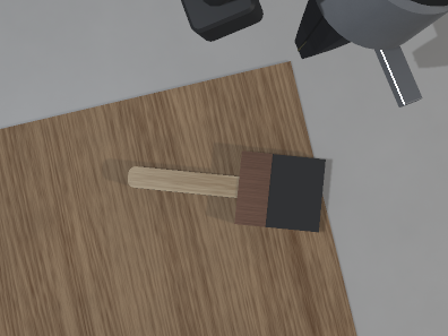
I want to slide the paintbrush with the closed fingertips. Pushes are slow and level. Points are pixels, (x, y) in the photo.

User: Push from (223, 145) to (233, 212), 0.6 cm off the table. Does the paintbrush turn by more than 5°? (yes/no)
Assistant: yes
